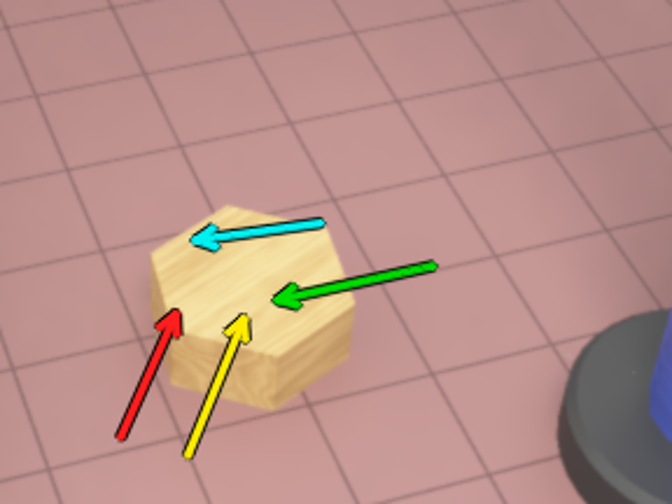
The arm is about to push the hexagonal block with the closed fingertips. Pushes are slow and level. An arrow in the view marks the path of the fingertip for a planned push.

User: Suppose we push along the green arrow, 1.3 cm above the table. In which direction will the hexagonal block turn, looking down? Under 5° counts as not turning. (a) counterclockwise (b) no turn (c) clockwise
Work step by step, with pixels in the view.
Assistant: The push goes from [432, 266] to [277, 300].
In the view, it goes mostly left.
The center of mass is at [249, 305].
The push's line passes through the center of mass.
Pushing left, through the center of mass, slides it with almost no turn.
Answer: b
